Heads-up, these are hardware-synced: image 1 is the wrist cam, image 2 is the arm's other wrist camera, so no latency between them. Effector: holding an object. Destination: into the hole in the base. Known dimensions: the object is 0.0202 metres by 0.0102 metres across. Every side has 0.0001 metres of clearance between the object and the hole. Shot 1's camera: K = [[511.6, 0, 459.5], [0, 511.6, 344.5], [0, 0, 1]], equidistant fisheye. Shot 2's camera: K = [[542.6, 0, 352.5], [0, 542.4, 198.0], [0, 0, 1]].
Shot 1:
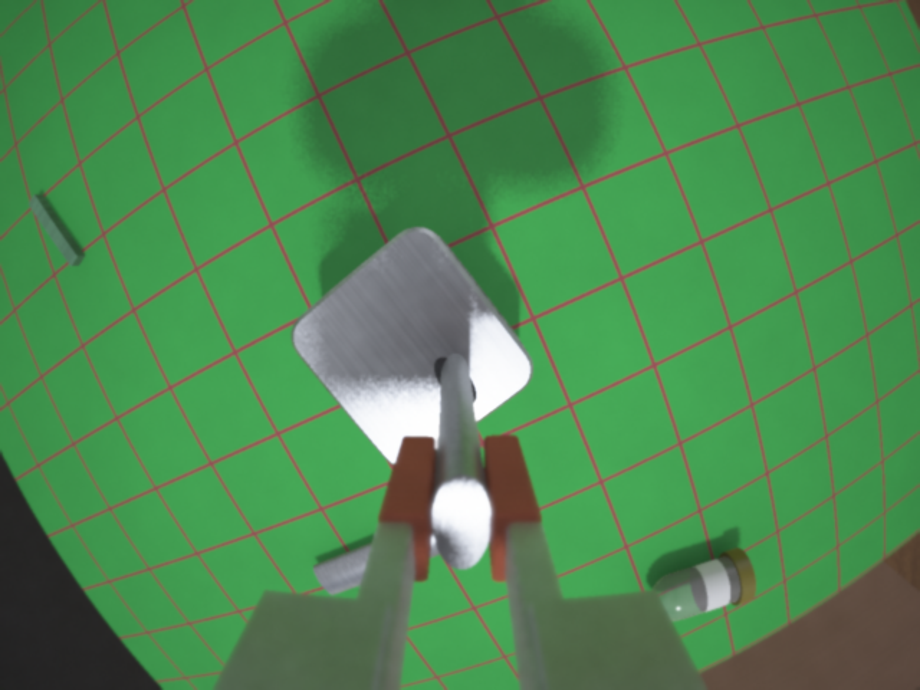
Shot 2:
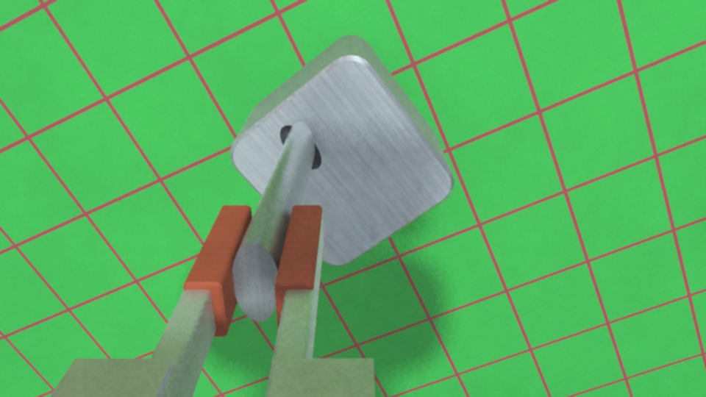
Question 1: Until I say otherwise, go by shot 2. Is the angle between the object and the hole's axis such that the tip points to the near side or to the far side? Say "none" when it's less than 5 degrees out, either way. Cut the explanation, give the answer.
none

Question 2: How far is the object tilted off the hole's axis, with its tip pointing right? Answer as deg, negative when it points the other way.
+1

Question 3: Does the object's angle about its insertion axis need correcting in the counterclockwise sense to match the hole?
Yes.

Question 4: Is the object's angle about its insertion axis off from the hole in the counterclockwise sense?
No.
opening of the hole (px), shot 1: (455, 381)
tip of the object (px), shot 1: (455, 381)
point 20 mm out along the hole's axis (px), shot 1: (455, 398)
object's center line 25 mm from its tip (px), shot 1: (456, 405)
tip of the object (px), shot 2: (301, 148)
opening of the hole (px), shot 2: (301, 147)
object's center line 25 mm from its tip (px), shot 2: (292, 172)
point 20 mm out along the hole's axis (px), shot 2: (295, 168)
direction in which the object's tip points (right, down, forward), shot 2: [0.02, -0.41, 0.91]
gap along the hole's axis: 0.4 mm
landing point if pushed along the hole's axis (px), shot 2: (301, 147)
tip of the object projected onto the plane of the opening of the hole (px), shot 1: (455, 381)

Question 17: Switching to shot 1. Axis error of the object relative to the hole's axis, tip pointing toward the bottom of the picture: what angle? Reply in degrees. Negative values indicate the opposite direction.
-1

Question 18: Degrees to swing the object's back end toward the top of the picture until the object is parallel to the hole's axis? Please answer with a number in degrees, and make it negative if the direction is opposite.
+1

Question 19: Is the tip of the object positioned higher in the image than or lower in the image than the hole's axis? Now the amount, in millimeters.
0.0 mm
